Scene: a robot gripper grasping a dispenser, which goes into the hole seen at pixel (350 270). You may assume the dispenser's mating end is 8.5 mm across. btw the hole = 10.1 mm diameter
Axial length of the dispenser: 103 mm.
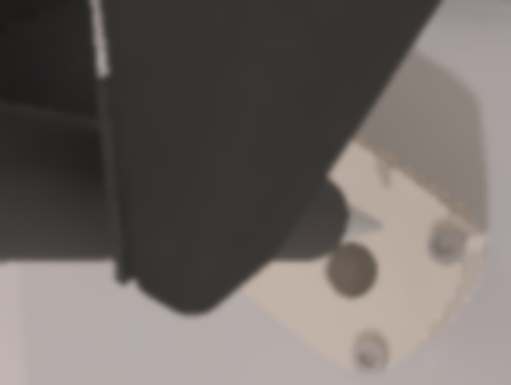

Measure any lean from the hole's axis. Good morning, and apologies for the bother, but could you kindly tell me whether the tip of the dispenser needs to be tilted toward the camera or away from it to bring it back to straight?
Away
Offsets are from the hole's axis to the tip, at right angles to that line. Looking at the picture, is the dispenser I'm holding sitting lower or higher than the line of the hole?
higher
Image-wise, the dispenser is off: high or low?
High
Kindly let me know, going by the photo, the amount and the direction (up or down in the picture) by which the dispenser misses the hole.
Up, 7 mm
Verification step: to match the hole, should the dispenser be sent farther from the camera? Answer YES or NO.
YES
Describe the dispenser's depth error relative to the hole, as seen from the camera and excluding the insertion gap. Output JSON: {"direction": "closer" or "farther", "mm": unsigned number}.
{"direction": "closer", "mm": 8}
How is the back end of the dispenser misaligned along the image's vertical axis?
Tilted up
